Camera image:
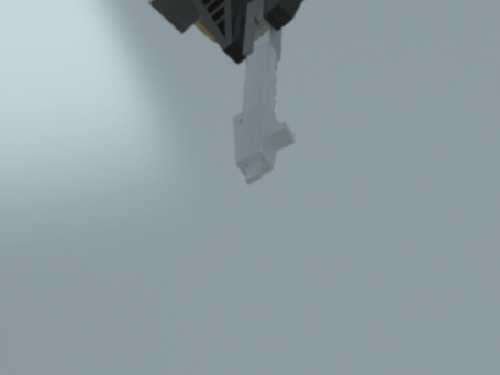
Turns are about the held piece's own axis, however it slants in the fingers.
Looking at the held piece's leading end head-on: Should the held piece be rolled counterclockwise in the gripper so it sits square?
yes
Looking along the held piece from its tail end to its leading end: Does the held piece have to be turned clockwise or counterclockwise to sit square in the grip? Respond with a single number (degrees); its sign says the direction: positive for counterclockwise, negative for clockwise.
-14
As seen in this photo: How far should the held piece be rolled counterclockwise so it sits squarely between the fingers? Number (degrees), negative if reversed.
+14
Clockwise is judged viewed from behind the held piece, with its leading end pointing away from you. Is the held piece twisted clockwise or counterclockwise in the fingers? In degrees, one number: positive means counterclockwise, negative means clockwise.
+14
